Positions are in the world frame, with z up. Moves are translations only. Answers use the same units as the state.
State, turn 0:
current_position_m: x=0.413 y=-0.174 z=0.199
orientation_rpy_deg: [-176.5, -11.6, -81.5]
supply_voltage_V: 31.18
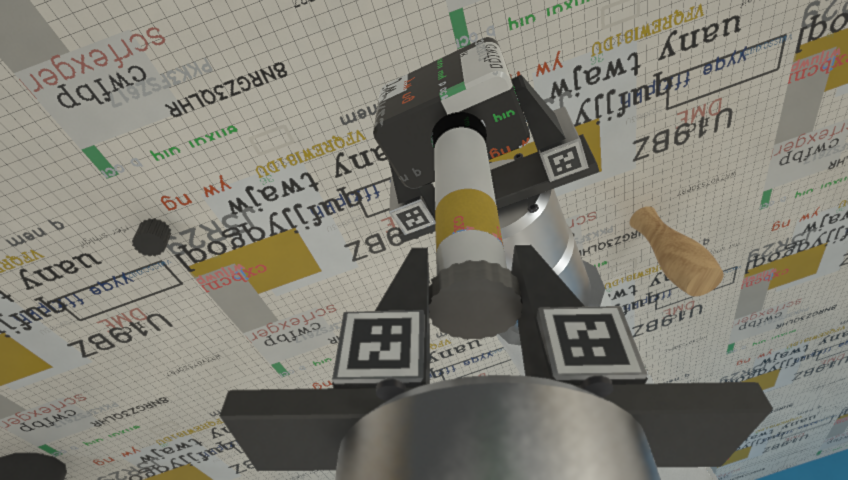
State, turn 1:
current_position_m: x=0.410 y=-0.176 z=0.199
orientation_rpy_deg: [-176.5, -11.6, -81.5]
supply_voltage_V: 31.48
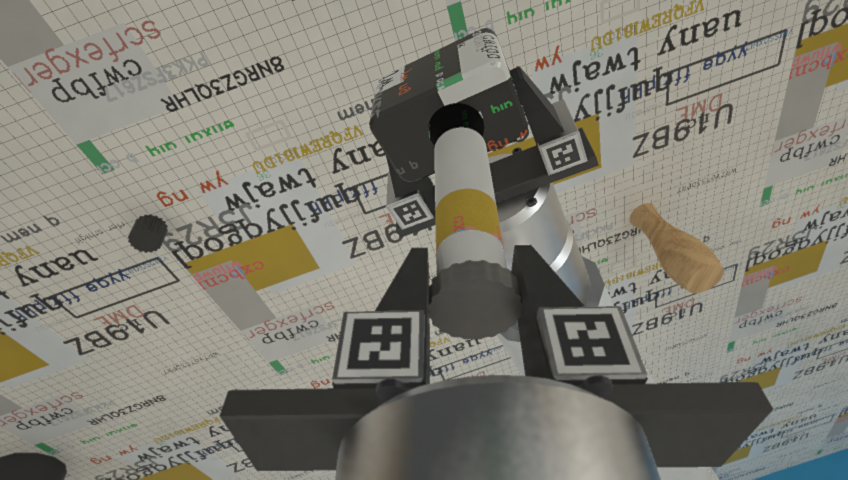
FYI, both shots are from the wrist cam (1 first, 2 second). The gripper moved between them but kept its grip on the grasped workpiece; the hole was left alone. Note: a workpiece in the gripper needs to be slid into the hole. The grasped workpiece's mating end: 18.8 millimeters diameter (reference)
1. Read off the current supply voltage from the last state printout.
31.48 V

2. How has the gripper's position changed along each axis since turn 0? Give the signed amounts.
x=-0.003 y=-0.002 z=0.000
